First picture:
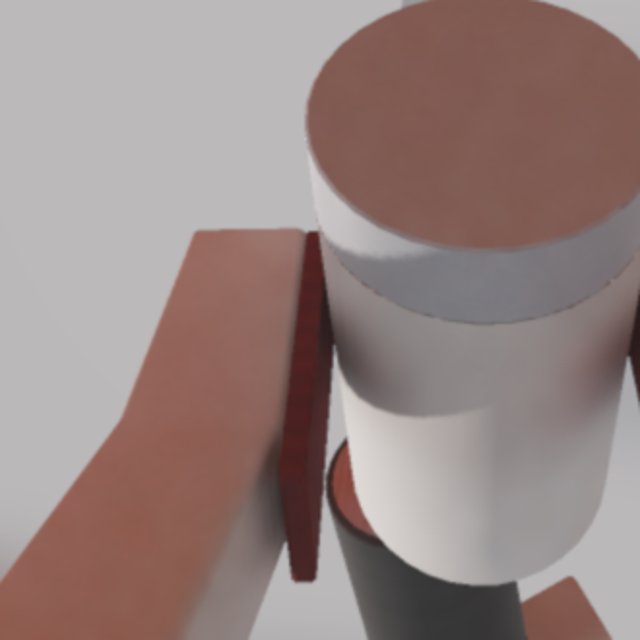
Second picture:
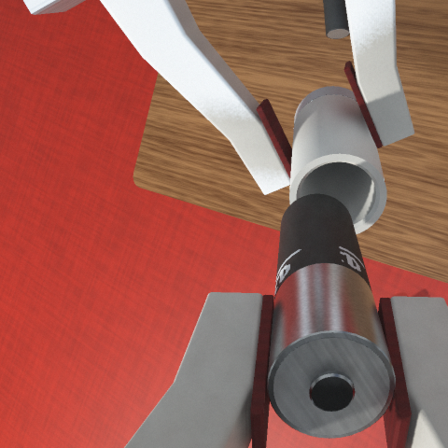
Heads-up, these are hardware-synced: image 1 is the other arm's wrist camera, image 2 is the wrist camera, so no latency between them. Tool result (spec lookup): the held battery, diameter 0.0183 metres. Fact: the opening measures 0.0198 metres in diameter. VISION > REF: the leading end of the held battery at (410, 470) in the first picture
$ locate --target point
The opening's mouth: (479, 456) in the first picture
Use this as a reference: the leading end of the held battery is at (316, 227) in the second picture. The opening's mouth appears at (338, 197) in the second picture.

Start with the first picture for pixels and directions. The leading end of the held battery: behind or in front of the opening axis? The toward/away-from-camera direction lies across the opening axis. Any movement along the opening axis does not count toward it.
behind
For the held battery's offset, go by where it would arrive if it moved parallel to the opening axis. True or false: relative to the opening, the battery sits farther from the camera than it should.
True
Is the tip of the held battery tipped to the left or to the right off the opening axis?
left
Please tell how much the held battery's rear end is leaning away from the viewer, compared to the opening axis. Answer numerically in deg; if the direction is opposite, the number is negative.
-12
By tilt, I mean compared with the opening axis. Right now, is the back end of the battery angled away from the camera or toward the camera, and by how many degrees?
Toward the camera, 12 degrees
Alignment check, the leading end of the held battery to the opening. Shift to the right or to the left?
right
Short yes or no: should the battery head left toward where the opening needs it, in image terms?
No
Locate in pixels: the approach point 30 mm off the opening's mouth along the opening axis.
(477, 582)
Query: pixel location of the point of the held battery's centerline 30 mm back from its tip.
(448, 636)
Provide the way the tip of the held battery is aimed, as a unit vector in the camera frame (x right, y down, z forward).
[-0.14, -0.85, -0.51]
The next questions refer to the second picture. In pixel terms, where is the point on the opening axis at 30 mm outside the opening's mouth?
(344, 269)
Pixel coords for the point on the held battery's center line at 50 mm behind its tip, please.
(326, 332)
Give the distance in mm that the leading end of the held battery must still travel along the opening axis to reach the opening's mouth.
7 mm
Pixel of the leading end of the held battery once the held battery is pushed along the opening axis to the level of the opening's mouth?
(316, 213)
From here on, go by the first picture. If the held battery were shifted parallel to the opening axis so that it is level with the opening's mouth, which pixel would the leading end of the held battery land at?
(407, 438)
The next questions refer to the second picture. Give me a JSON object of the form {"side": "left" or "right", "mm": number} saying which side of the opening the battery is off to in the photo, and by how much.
{"side": "left", "mm": 6}
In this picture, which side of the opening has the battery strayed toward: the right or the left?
It has strayed toward the left.
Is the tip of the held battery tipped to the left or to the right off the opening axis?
left
